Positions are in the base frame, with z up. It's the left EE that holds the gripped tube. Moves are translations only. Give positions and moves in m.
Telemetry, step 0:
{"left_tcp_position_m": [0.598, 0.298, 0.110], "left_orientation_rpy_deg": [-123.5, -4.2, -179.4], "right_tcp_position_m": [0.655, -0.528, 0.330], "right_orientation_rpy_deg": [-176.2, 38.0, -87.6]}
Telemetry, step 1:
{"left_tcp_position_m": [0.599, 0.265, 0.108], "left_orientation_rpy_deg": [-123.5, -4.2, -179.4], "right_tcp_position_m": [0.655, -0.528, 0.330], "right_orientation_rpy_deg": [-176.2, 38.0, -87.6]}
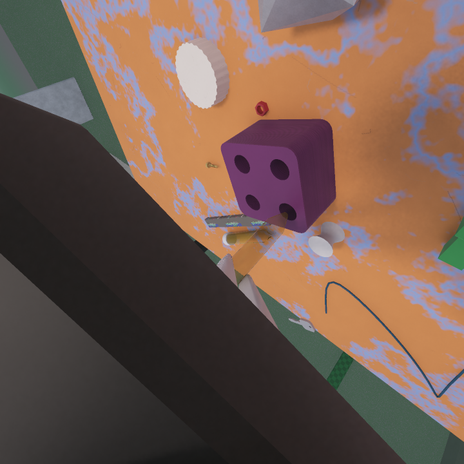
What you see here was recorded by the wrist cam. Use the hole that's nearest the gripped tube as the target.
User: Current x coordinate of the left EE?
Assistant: 0.599
